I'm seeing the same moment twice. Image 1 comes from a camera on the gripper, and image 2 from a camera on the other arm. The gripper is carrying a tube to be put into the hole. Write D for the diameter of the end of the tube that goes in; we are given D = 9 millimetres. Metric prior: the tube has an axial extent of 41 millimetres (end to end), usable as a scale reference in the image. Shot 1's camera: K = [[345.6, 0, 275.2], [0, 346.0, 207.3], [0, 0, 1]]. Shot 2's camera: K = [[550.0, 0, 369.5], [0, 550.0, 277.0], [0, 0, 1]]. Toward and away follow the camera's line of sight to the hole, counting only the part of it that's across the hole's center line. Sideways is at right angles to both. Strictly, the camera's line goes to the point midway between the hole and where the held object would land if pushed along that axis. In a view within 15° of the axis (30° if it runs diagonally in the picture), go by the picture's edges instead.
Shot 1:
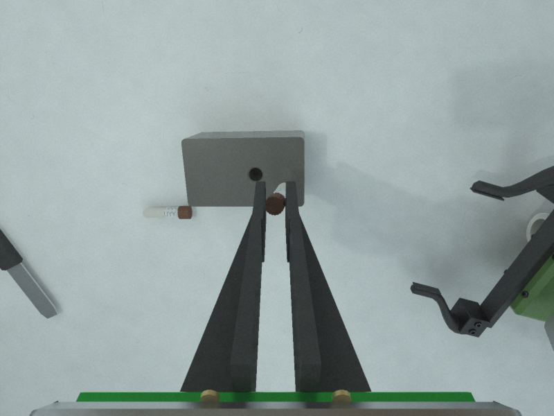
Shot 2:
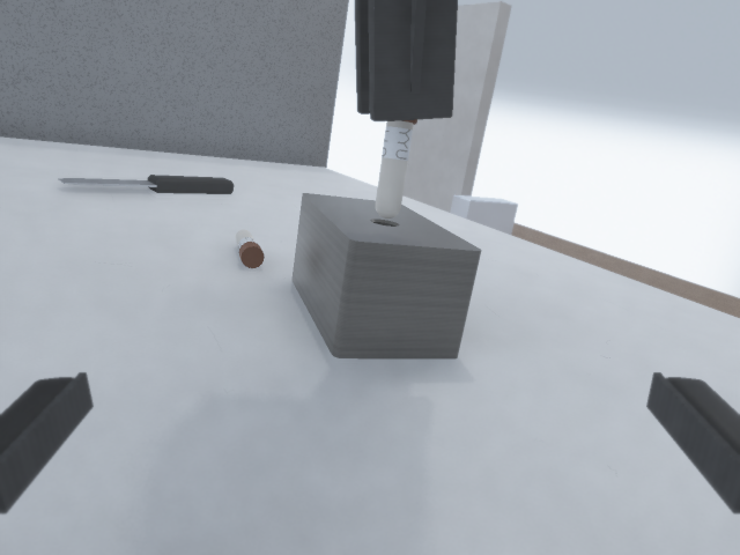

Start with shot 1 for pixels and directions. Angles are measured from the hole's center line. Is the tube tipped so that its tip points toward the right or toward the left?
Its tip points toward the right.
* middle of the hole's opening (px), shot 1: [255, 174]
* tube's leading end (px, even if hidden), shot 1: [285, 187]
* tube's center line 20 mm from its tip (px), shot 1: [280, 195]
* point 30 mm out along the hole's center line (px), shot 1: [248, 186]
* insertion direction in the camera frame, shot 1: [0.09, -0.32, 0.94]
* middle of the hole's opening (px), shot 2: [384, 222]
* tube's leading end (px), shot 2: [386, 218]
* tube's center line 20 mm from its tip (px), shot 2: [394, 159]
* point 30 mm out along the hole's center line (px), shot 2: [398, 143]
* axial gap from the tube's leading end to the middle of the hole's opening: 5.8 mm
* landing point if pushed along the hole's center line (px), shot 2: [383, 234]
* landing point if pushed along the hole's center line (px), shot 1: [285, 185]
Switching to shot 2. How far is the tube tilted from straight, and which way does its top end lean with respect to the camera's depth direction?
5 degrees, top end away from the camera
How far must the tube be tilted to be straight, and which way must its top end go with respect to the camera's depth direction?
5 degrees, top end toward the camera
